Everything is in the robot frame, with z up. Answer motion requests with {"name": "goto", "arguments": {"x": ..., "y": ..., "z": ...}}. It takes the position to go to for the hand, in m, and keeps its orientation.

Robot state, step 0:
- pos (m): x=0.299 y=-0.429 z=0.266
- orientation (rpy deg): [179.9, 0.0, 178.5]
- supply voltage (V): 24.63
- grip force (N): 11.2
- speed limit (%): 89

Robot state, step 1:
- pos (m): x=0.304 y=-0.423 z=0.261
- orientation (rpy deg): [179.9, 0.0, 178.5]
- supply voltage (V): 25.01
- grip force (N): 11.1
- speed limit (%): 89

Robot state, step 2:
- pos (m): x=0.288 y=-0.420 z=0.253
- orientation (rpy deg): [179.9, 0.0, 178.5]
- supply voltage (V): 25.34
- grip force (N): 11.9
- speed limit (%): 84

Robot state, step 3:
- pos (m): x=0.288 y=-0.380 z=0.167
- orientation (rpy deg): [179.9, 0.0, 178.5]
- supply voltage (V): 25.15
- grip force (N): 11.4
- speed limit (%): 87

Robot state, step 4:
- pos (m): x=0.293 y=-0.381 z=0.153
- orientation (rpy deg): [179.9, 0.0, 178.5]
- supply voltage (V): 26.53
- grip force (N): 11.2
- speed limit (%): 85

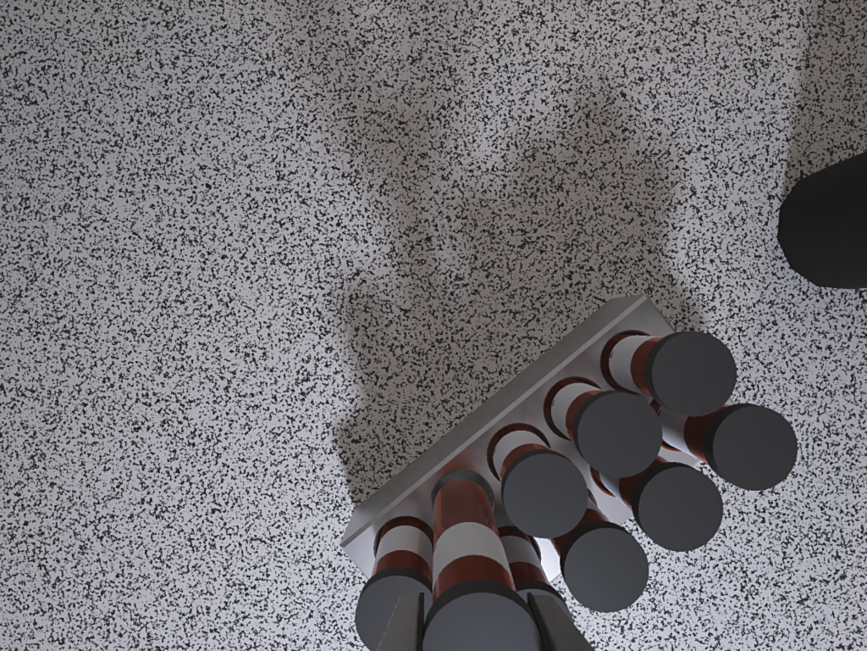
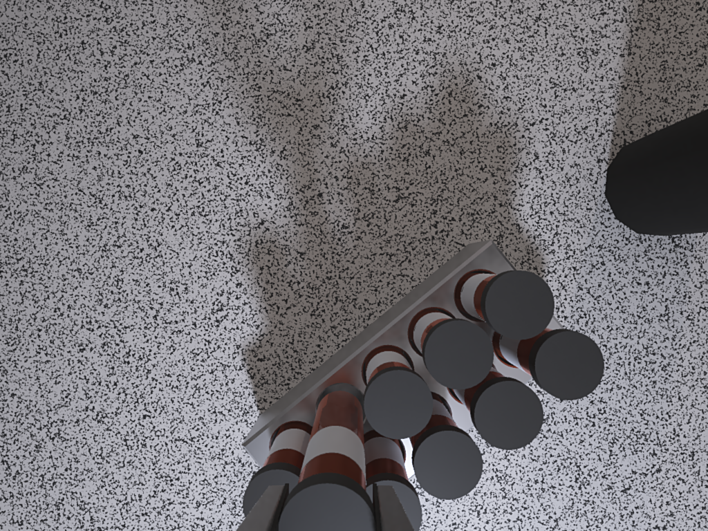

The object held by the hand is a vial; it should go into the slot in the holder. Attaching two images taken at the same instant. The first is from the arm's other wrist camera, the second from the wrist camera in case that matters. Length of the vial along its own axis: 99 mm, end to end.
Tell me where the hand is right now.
x=0.293 y=-0.381 z=0.153
